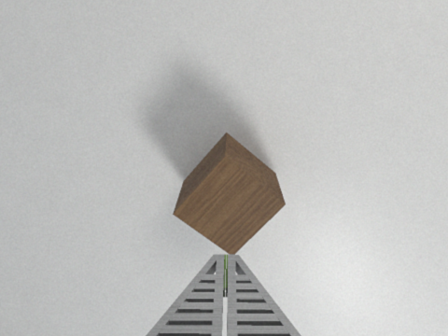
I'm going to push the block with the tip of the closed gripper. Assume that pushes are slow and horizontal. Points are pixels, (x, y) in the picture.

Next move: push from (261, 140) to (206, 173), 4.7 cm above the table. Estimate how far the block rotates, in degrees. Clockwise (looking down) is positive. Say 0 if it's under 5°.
-35
